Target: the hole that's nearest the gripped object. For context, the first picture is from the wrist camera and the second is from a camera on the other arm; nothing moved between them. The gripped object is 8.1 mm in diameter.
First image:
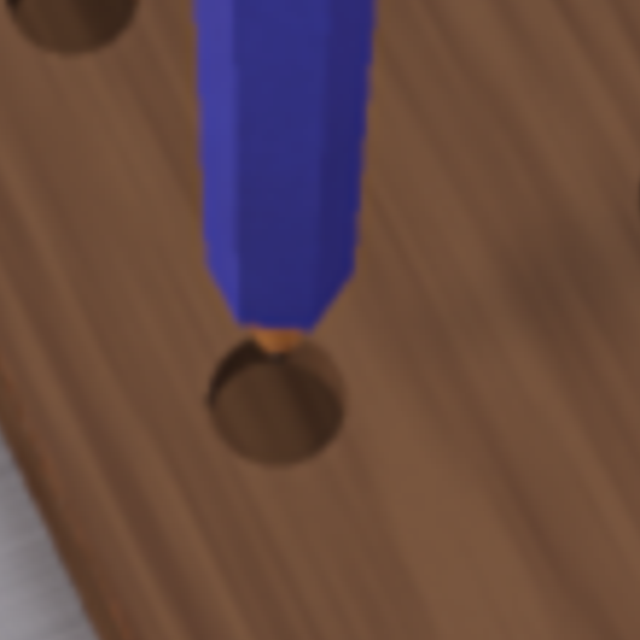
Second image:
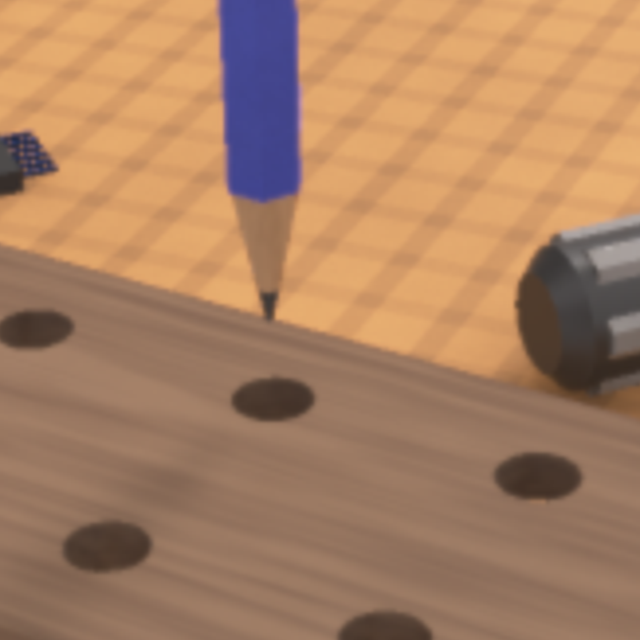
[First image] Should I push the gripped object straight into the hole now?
Yes. It's lined up and straight, so push it straight in.
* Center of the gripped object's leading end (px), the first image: (278, 353)
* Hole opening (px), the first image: (277, 399)
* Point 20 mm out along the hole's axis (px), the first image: (279, 291)
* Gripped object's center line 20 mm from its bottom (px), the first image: (280, 235)
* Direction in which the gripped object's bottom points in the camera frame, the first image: [0.00, 0.34, 0.94]
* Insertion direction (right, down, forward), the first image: [0.00, 0.34, 0.94]
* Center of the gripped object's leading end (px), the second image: (269, 319)
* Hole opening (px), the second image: (273, 399)
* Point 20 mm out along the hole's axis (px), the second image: (266, 223)
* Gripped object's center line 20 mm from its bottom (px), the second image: (262, 134)
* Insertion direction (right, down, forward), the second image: [0.04, 0.77, 0.63]
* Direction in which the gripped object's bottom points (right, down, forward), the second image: [0.04, 0.77, 0.63]
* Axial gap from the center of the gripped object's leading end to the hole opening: 9.3 mm
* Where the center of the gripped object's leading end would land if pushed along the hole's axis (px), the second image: (272, 398)
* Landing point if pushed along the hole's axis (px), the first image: (277, 401)
